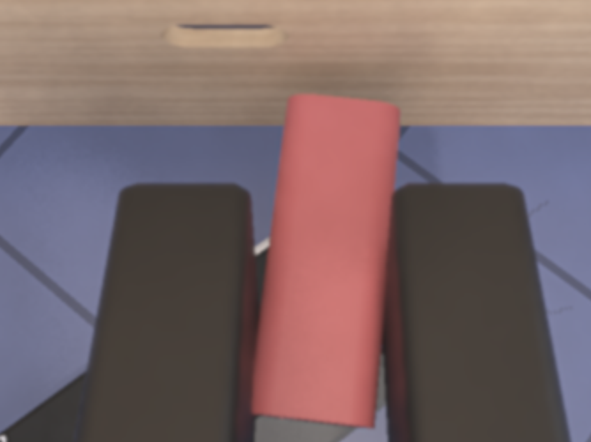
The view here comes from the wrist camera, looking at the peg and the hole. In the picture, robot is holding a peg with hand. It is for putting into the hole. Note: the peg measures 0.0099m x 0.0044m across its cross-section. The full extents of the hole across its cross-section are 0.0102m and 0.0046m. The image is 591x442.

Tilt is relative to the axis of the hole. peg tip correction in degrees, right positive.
-6

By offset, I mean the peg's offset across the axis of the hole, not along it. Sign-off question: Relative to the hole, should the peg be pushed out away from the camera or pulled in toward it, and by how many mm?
In toward the camera, 9 mm

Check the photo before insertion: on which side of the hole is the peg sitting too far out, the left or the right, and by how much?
The right, 10 mm

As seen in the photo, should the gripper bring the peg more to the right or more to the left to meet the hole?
It should bring it more to the left.
